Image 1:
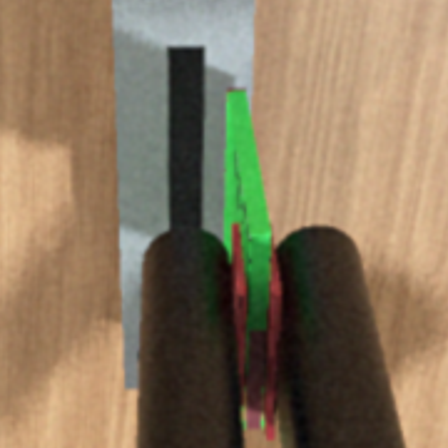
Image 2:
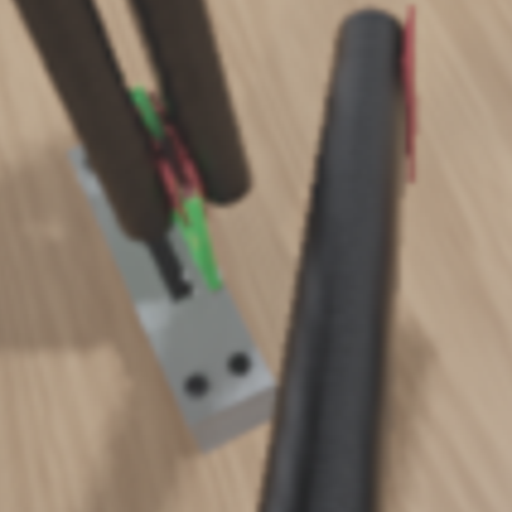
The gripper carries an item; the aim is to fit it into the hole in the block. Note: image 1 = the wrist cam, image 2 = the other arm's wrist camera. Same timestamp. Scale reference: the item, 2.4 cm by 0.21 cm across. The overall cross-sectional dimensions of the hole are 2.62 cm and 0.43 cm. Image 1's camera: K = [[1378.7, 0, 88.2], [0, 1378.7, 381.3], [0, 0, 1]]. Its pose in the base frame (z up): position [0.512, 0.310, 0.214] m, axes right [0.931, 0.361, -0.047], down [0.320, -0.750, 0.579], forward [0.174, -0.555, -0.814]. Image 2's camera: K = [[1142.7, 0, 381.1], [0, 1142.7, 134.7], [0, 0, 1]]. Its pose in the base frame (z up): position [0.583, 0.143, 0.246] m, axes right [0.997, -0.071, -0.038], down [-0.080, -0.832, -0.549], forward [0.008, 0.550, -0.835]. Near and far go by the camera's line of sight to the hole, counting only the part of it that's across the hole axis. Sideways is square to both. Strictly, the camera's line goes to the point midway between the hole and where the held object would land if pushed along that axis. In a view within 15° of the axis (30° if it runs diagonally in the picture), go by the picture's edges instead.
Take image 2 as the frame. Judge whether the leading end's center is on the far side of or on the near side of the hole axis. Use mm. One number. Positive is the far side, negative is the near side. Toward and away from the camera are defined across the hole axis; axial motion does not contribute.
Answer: -2.8
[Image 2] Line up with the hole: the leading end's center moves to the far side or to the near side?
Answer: Far side
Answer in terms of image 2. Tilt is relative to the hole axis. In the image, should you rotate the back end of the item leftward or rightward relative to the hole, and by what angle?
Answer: Leftward, 2.0°
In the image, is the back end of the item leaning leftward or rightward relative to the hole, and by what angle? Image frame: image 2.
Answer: Rightward, 2.0°
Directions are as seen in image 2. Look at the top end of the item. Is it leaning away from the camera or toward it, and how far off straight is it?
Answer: Toward the camera, 1.8 degrees
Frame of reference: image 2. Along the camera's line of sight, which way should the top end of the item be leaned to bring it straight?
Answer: Away from the camera
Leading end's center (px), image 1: [233, 181]
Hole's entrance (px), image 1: [186, 151]
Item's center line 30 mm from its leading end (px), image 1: [255, 326]
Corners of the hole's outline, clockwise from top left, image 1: [167, 46], [205, 45], [203, 247], [168, 248]
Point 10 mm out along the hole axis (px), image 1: [187, 191]
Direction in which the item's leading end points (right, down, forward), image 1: [0.01, -0.61, 0.80]
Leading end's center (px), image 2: [190, 236]
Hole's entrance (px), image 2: [157, 241]
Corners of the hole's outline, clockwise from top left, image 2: [121, 191], [142, 182], [196, 294], [173, 304]
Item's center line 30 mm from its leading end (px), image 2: [165, 148]
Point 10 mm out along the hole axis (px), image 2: [145, 214]
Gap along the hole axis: 1.7 mm
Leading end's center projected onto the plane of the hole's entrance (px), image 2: [192, 241]
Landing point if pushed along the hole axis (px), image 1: [233, 174]
